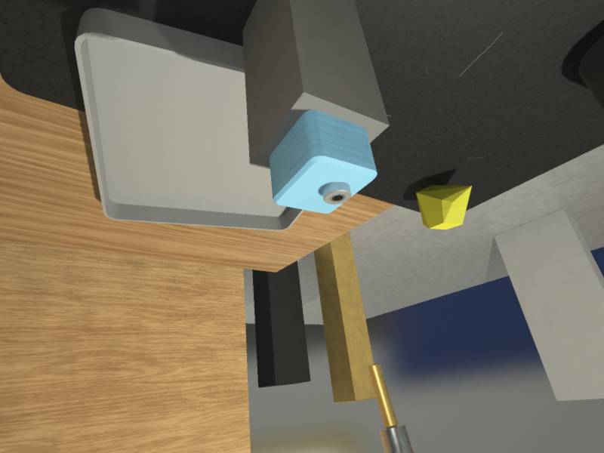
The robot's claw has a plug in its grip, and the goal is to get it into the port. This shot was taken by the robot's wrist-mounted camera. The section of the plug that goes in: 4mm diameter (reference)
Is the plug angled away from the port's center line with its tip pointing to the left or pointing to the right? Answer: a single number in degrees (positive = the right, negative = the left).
-6
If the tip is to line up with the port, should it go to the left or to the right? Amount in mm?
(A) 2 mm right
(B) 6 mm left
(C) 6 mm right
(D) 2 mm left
D
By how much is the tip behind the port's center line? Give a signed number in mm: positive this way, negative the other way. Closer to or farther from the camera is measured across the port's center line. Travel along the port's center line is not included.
3
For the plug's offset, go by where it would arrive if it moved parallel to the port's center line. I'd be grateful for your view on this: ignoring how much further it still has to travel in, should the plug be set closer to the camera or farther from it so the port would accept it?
closer
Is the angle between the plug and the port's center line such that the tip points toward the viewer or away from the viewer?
away
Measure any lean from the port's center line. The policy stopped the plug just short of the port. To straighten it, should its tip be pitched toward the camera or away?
Its tip should be pitched toward the camera.
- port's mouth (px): [337, 198]
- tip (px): [373, 364]
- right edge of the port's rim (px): [343, 197]
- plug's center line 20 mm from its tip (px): [394, 436]
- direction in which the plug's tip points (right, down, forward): [-0.20, -0.82, 0.54]
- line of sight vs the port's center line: 61°
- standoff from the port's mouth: 61 mm
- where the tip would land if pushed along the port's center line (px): [343, 200]
